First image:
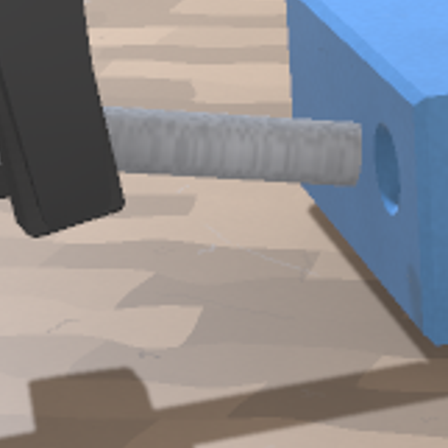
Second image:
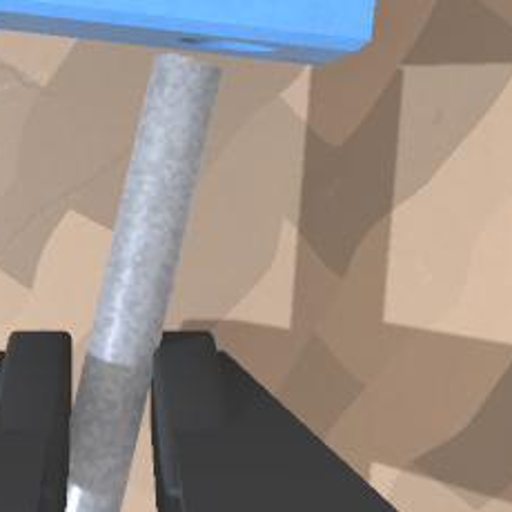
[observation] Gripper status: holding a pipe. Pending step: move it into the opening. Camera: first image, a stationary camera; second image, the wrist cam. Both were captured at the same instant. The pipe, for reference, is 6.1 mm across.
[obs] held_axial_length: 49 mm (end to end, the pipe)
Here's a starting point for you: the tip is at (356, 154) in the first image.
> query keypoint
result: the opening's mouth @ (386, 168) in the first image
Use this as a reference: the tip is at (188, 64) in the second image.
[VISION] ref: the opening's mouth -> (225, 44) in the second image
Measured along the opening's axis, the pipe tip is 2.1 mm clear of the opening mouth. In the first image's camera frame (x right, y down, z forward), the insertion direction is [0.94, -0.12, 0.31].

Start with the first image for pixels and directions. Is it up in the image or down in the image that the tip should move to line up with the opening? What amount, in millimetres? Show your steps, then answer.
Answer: Tip at (356, 154), opening at (386, 168)
Gap along the axis ≈ 2.1 mm
Pushed straight in, it lands at (377, 151)
Its miss has a component of 17.6 px up in the image
Scale that way ≈ 10.54 px/mm
Offset = 17.6 / 10.54 = 1.7 mm
So: 1.7 mm down

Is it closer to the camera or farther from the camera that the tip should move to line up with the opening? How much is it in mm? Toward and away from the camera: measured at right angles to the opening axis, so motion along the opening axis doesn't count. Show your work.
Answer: The first image: tip at (356, 154), opening at (386, 168)
The second image: tip at (188, 64), opening at (225, 44)
Let g be the gap along the axis, d the offset away from the first image's camera, and s the offset downward in the first image
s ≈ -1.7 mm
In the first image it looks 2.7 mm out along the axis: 0.97 g + 0.25 d = 2.7
In the second image it looks -3.0 mm across the axis (right is positive): -0.97 d + 0.26 s = -3.0
Solving: g = 2.1 mm, d = 2.6 mm
So: 2.6 mm closer

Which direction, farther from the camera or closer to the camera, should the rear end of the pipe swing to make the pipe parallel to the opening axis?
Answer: Closer

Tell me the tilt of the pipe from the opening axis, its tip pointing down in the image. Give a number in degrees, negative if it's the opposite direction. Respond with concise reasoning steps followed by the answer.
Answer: Tip at (356, 154)
20 mm back along its center line: (146, 141)
If it were straight, that would be at (149, 182)
The difference has a component of 41.2 px up in the image
At about 10.76 px/mm, that's 41.2 / 10.76 = 3.8 mm
Its rear end leans asin(3.8 / 20) = 11° that way, so its tip points down in the image
So: 11
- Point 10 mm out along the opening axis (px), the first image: (284, 182)
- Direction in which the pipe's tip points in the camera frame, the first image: [0.97, 0.07, 0.24]
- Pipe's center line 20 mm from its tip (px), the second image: (136, 287)
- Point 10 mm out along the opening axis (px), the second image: (212, 159)
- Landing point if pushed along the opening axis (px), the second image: (191, 40)

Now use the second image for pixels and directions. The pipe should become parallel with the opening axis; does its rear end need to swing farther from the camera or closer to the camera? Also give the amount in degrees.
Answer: 10° farther
